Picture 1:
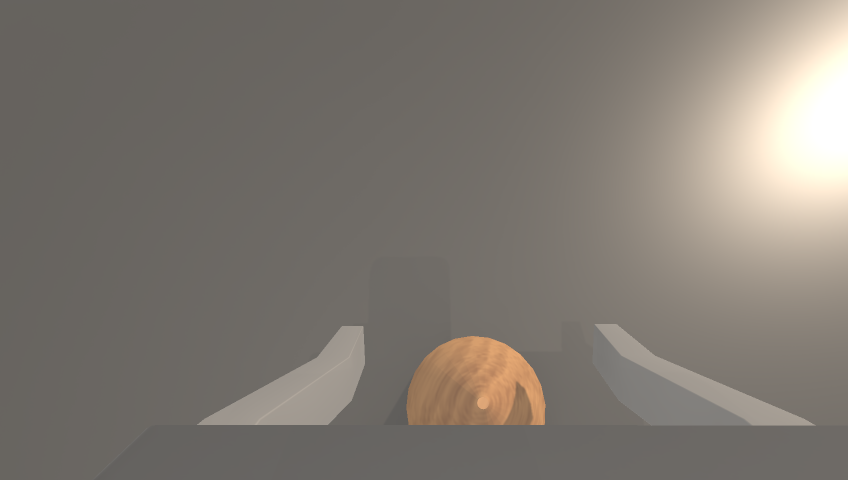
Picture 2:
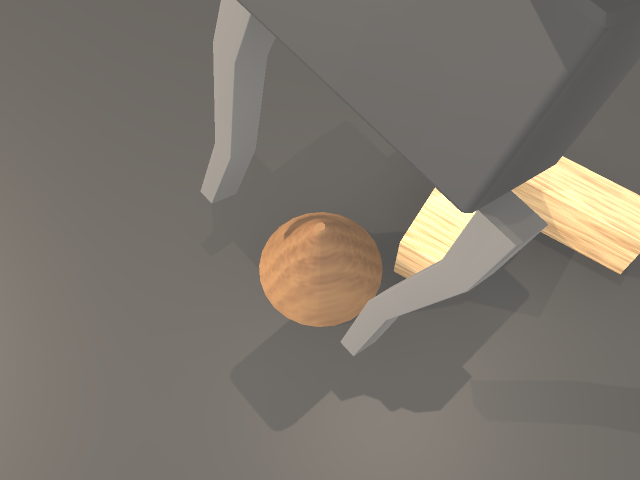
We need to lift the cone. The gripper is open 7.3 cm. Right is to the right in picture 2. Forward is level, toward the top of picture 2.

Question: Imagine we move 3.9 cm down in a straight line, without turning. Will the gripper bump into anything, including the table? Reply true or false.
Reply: true
